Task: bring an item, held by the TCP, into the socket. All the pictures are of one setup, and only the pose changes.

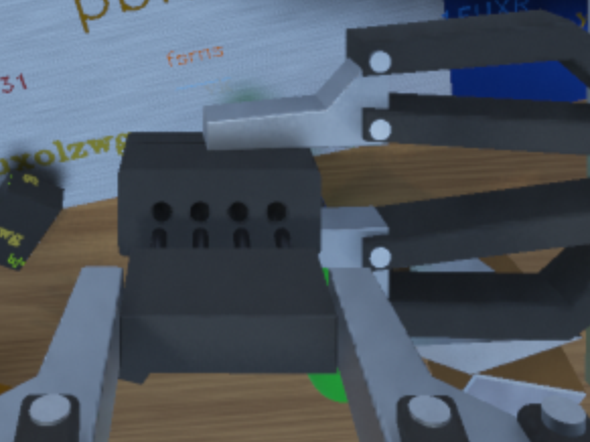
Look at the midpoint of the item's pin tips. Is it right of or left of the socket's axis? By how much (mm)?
0 mm
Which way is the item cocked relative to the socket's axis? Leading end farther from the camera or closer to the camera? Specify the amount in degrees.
0°
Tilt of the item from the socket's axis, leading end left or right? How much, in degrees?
0°
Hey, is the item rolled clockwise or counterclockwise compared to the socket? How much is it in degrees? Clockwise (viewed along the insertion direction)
0°
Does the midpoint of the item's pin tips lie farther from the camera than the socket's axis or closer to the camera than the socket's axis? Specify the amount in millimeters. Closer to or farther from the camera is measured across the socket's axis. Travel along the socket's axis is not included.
0 mm
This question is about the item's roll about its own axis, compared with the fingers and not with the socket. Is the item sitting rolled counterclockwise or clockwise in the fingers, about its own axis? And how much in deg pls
0°

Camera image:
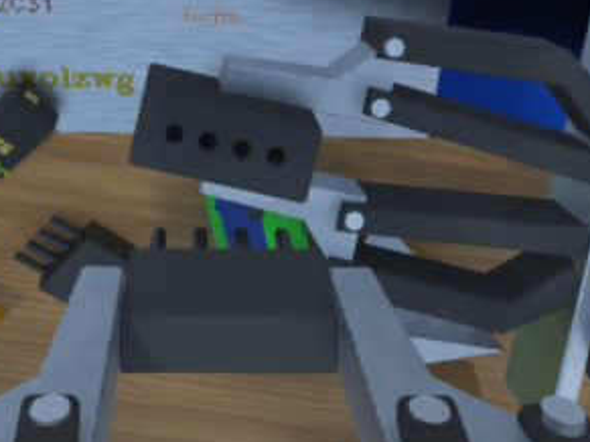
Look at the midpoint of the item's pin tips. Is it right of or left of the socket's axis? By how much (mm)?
3 mm left
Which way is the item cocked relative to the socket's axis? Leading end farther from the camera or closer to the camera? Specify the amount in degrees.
0°
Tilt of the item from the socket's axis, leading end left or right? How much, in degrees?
0°
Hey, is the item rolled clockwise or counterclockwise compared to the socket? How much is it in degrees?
13° counterclockwise
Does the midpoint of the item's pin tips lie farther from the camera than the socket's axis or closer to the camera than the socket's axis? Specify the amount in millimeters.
7 mm farther
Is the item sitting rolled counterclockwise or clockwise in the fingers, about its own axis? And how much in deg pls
0°

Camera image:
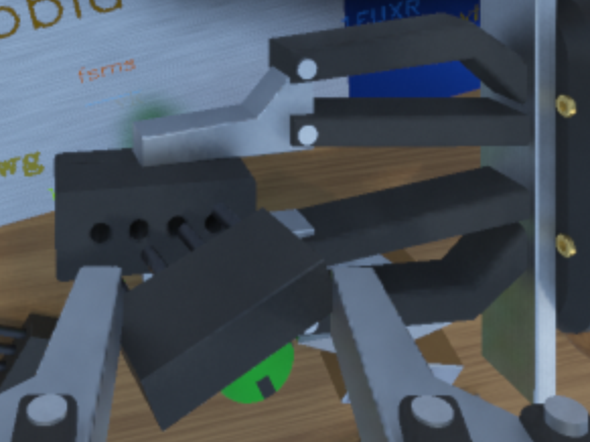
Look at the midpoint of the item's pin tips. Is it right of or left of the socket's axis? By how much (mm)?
1 mm right
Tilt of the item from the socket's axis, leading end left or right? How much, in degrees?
11° left
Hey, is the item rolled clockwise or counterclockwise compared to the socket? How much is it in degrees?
21° counterclockwise
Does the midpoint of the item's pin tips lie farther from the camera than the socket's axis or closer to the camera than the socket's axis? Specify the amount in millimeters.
3 mm closer
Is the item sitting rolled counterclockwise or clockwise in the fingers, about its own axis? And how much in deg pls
22° counterclockwise

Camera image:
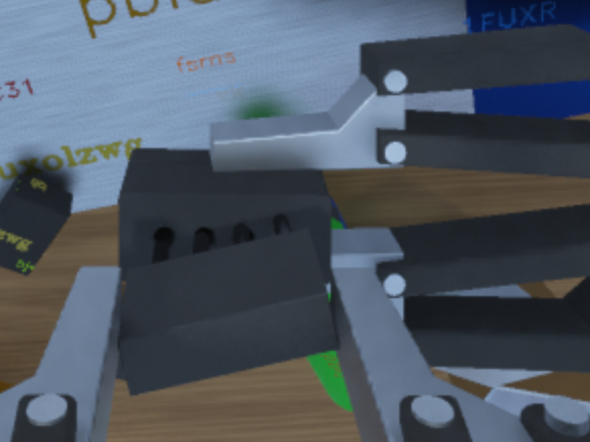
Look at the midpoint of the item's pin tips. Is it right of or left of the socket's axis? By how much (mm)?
1 mm left
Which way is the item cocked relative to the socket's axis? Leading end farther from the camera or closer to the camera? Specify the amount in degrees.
1° farther
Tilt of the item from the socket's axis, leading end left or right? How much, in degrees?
2° left
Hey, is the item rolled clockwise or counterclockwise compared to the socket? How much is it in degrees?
13° counterclockwise
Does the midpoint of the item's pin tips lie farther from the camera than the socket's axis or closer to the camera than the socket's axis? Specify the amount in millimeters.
2 mm closer
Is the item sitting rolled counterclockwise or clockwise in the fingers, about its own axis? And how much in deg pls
13° counterclockwise
